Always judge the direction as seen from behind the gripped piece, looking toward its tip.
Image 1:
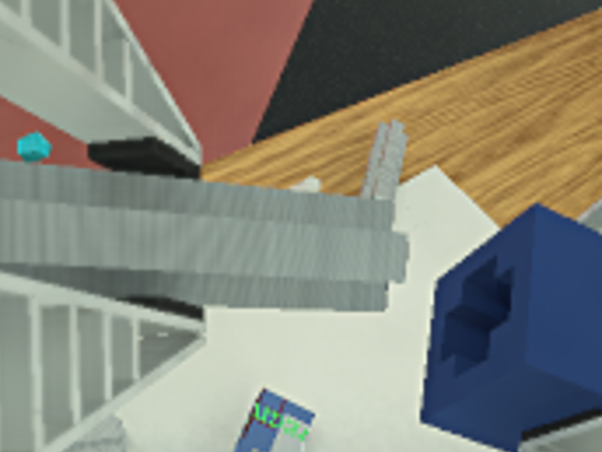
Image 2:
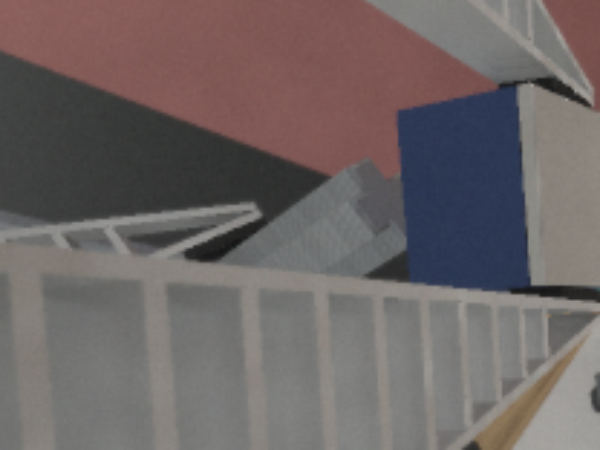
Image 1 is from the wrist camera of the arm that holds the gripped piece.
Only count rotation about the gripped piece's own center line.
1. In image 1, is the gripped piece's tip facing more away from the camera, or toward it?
Away
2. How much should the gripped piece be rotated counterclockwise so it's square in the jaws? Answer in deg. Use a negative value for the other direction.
11
